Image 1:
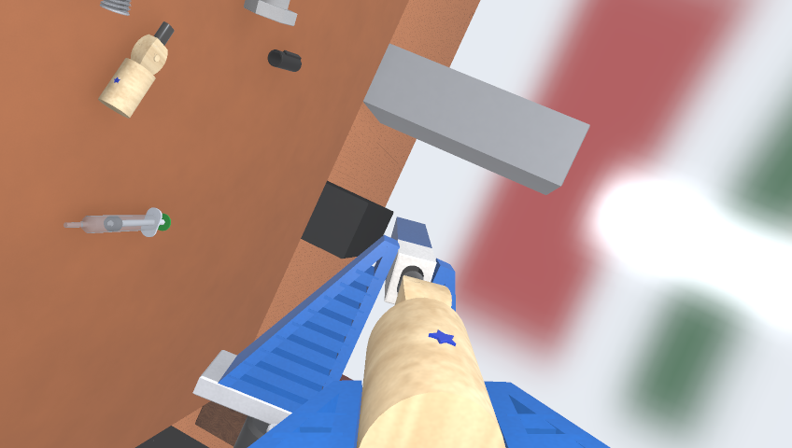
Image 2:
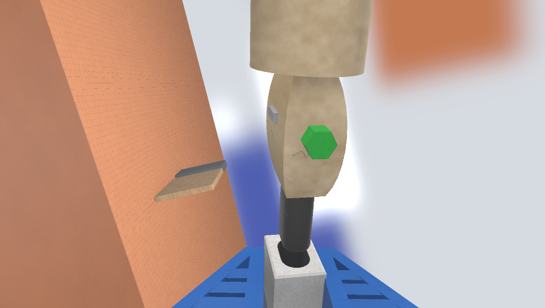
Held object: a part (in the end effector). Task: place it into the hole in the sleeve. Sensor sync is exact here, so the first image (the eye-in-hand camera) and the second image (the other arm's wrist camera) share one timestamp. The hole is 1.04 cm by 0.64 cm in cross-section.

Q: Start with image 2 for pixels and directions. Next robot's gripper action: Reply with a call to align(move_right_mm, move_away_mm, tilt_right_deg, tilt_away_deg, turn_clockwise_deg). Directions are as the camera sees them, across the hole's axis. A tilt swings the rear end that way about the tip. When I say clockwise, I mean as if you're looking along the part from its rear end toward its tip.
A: align(0.1, 0.1, 0, 0, 0)
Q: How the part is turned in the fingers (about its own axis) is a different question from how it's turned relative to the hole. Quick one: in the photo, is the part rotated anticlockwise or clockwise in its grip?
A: It's rotated clockwise in its grip.
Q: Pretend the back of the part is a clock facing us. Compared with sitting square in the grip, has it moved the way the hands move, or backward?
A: It has moved the way the hands move, 15°.
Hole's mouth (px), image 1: (410,283)
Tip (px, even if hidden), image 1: (410,287)
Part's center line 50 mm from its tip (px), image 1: (421,388)
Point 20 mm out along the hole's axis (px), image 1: (413,311)
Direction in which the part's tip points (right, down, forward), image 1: [-0.01, -0.22, 0.97]
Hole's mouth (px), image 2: (293,252)
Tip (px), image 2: (293,238)
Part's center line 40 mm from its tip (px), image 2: (306,49)
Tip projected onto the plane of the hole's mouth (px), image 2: (292,252)
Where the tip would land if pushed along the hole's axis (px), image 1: (409,283)
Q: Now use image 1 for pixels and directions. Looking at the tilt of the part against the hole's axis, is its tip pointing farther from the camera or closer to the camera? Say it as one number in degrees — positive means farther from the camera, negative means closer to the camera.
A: 0
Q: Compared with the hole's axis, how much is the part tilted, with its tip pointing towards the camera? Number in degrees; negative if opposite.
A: 0
